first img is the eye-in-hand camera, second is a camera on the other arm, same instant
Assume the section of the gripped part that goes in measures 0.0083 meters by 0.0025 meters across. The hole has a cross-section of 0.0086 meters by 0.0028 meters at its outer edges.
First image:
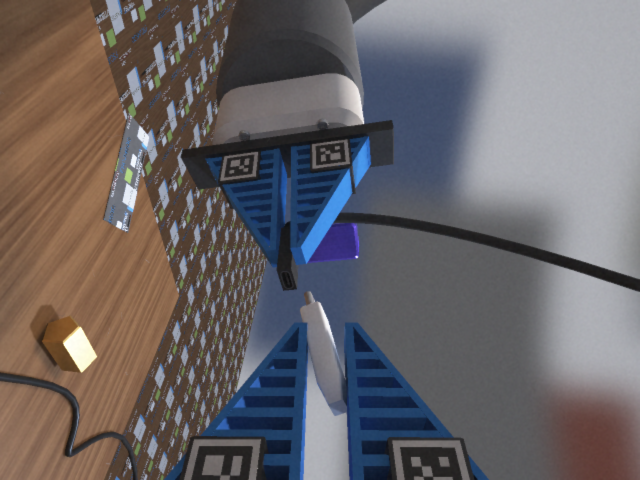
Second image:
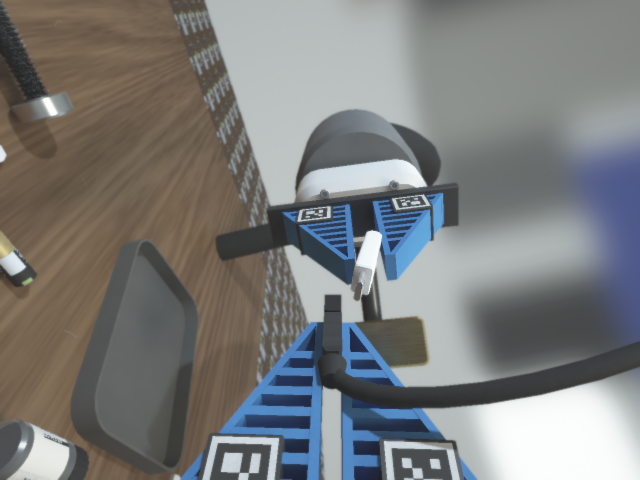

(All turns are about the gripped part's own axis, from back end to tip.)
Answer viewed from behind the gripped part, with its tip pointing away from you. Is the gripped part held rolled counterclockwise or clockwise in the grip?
counterclockwise

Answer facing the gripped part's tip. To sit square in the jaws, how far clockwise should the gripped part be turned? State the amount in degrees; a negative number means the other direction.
-15

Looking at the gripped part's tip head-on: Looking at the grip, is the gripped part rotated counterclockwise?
no
